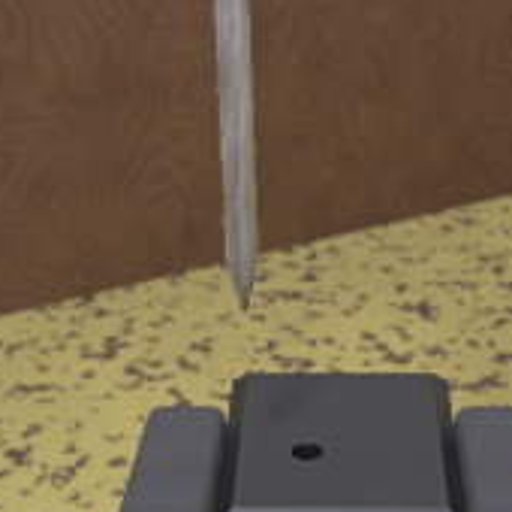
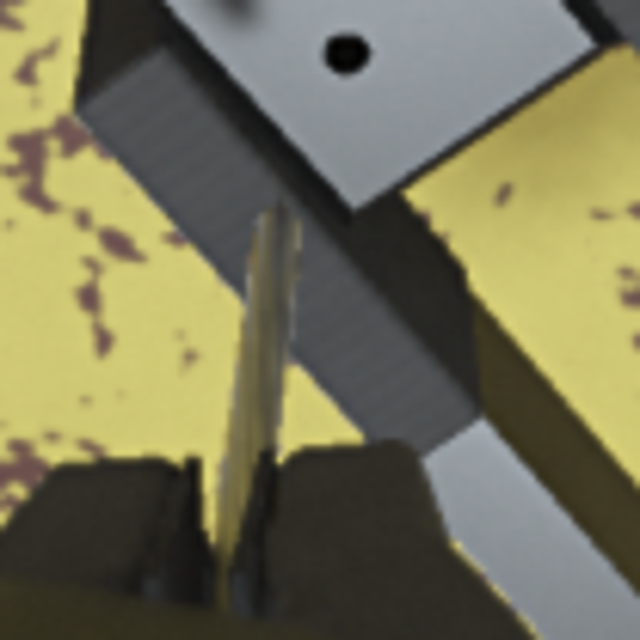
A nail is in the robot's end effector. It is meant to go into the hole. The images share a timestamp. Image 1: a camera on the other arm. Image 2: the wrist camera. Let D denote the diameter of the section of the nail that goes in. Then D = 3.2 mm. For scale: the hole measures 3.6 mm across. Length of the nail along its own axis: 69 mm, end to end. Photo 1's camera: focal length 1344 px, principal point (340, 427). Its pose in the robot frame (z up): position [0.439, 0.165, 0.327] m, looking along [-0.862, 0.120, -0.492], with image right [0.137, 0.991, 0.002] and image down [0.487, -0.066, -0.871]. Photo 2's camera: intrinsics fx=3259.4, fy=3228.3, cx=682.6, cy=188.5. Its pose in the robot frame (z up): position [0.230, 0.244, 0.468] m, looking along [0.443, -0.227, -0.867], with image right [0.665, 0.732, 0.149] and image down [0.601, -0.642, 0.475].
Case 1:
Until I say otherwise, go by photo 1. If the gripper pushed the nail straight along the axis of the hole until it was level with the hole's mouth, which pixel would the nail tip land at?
(249, 447)

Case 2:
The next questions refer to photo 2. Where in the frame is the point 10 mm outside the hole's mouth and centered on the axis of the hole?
(356, 117)

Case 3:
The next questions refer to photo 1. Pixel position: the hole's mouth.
(307, 451)

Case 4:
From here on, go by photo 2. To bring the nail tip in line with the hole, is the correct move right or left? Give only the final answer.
Right

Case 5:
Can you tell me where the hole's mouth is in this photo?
(346, 54)

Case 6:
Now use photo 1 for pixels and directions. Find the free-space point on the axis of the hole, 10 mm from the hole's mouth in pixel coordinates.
(306, 370)

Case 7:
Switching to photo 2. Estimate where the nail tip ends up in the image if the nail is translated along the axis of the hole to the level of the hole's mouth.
(270, 94)

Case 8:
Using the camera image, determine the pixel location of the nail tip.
(281, 202)

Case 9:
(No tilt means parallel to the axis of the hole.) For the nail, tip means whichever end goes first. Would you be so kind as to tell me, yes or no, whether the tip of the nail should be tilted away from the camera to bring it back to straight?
No

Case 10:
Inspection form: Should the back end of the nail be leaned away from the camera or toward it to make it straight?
The back end should be leaned 7° away from the camera.

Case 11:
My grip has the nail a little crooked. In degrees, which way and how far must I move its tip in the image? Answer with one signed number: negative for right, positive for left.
5°

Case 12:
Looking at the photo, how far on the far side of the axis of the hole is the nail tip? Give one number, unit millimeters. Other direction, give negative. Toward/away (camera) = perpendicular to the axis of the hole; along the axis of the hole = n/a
3

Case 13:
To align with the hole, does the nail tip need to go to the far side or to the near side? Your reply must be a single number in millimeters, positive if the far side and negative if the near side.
-3

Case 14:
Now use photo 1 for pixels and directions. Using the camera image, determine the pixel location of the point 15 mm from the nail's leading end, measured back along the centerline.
(238, 167)

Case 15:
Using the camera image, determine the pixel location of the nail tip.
(244, 312)

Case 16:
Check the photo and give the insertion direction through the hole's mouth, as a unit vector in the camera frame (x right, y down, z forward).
[0.00, 0.86, 0.50]

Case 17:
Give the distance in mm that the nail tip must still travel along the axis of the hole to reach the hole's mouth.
16 mm

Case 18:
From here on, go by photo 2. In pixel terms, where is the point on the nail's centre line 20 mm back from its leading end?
(266, 326)
